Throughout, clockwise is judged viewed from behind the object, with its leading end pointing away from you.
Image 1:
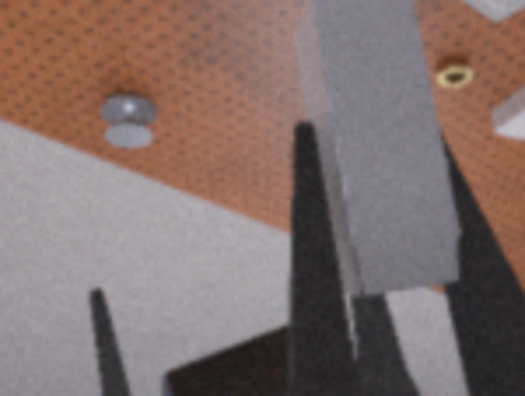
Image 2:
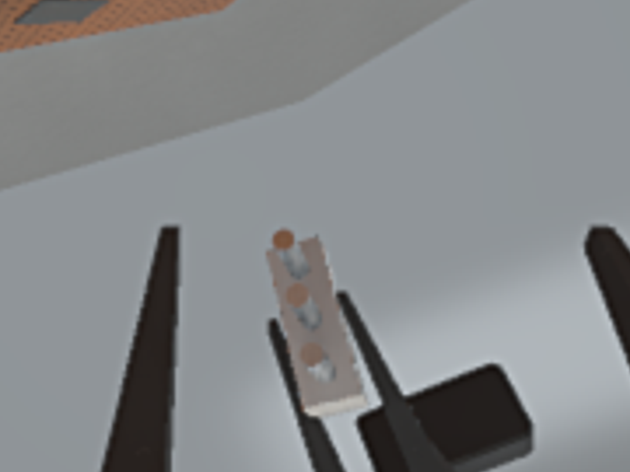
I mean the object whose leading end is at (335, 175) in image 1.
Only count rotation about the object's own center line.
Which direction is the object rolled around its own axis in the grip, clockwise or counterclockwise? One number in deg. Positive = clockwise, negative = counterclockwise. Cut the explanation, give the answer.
-8
